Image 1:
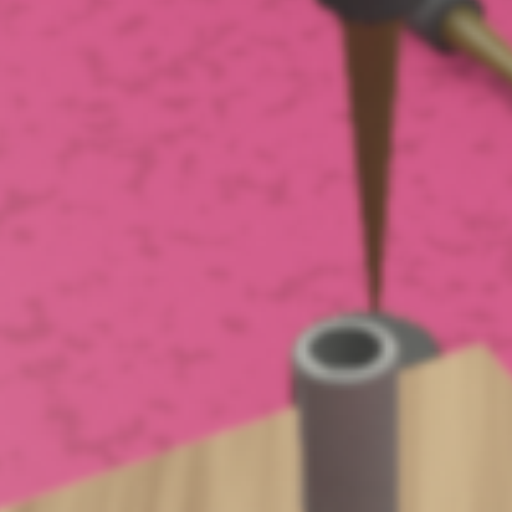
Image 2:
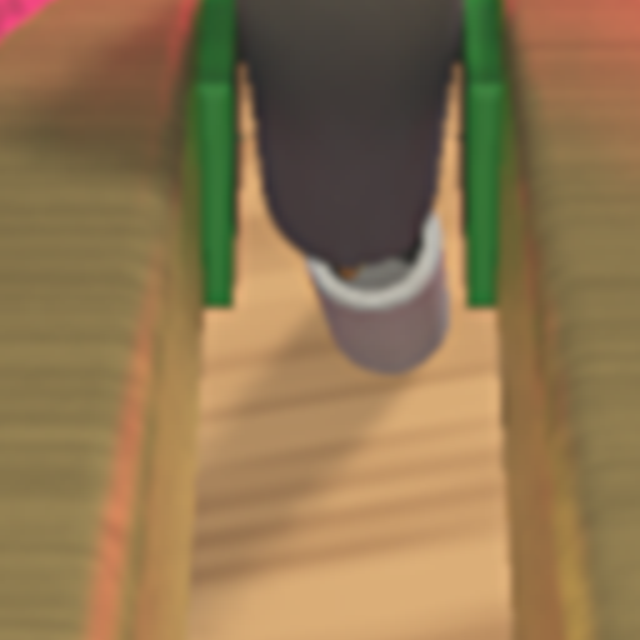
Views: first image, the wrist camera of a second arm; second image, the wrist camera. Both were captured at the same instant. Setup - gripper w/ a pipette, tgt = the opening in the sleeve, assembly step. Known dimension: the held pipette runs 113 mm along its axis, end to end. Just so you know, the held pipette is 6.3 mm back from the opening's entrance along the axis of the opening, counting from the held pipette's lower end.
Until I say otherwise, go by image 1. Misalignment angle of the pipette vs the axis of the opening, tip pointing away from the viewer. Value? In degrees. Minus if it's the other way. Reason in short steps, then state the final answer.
Tip at (375, 309)
30 mm back along its center line: (371, 42)
If it were straight, that would be at (370, 50)
The difference has a component of 7.7 px away from the viewer
At about 5.62 px/mm, that's 7.7 / 5.62 = 1.4 mm
Its upper end leans asin(1.4 / 30) = 3° that way, so its tip points toward the viewer
Answer: -3
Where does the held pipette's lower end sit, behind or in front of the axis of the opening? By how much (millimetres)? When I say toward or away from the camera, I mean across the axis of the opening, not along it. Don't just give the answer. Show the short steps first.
Tip at (375, 309), opening at (346, 348)
Gap along the axis ≈ 6.3 mm
Pushed straight in, it lands at (376, 359)
Its miss has a component of 11.8 px toward the viewer
Scale that way ≈ 6.03 px/mm
Offset = 11.8 / 6.03 = 2.0 mm
Answer: in front, 2.0 mm
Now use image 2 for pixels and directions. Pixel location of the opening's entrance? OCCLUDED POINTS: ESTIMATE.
(371, 239)
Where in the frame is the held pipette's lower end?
(349, 271)
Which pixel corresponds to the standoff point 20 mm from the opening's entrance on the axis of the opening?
(359, 192)
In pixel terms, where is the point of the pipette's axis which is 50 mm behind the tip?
(349, 134)
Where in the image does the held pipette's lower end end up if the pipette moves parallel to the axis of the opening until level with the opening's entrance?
(353, 284)
